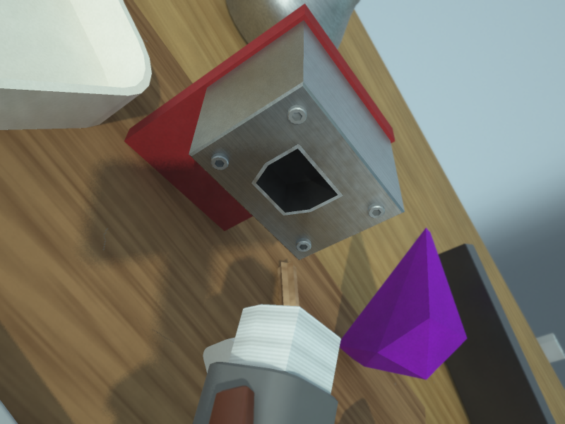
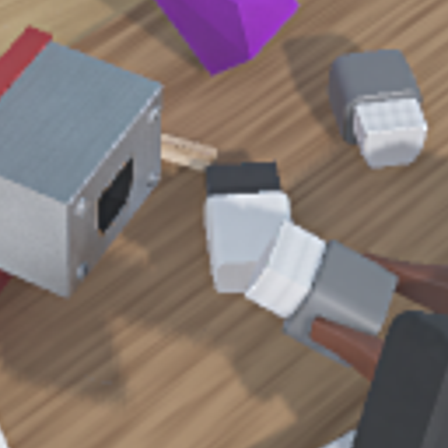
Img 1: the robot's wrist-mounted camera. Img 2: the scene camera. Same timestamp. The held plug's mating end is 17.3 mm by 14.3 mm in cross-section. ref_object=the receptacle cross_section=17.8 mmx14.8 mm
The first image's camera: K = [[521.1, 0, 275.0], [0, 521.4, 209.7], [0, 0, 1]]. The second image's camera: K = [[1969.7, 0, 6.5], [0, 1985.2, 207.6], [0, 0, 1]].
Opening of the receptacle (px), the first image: (294, 185)
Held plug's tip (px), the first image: (289, 320)
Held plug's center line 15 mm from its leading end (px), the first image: (271, 399)
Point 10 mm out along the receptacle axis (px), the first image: (293, 212)
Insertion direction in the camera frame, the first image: [0.04, -0.68, 0.73]
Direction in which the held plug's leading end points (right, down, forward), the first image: [0.23, -0.87, 0.44]
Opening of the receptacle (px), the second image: (115, 198)
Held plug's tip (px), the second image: (262, 261)
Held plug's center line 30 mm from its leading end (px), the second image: (372, 321)
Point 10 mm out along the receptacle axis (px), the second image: (150, 213)
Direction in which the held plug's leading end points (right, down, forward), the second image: [-0.88, -0.48, 0.00]
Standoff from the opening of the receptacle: 40.8 mm
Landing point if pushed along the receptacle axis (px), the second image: (115, 199)
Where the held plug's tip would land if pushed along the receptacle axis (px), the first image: (293, 185)
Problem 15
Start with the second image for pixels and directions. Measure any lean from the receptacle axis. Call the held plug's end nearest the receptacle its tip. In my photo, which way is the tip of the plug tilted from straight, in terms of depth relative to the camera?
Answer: Toward the camera
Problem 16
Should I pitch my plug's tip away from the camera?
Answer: Yes.
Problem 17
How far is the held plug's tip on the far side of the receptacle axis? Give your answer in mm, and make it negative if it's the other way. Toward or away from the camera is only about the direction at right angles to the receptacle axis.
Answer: 0.2
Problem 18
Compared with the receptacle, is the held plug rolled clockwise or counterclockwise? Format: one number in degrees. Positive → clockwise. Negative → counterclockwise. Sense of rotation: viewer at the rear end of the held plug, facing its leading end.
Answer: 8.3
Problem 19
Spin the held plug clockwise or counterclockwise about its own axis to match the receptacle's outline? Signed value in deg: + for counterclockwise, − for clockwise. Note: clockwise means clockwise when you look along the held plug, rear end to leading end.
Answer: 8.3
